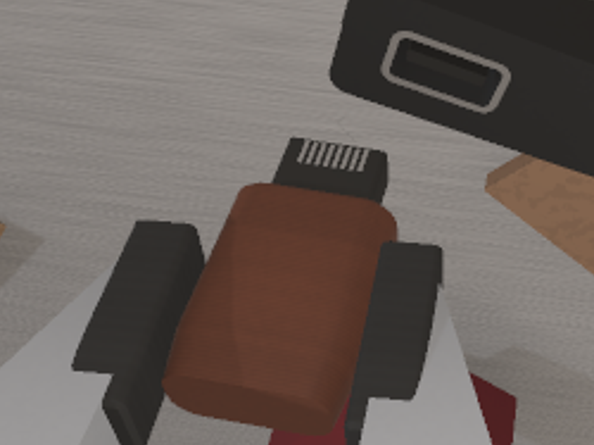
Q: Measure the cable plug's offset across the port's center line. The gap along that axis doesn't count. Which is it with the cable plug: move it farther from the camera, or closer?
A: Move it closer to the camera, 12 mm.

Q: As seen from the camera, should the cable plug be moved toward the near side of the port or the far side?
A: near

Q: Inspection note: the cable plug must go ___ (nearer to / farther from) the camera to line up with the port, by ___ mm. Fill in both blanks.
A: Nearer to, 12 mm

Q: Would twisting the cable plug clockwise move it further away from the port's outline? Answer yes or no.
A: No

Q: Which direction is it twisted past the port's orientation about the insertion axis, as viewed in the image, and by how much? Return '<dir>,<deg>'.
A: counterclockwise,17

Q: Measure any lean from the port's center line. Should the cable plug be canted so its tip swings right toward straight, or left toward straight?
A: Left

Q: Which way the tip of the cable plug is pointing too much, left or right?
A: It points too much to the right.

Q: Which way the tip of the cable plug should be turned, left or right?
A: It should be turned to the left.

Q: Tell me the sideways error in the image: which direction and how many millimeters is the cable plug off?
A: Left, 9 mm

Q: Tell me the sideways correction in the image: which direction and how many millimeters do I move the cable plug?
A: Right, 9 mm

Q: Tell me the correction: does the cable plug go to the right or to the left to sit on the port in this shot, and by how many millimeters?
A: To the right, 9 millimeters
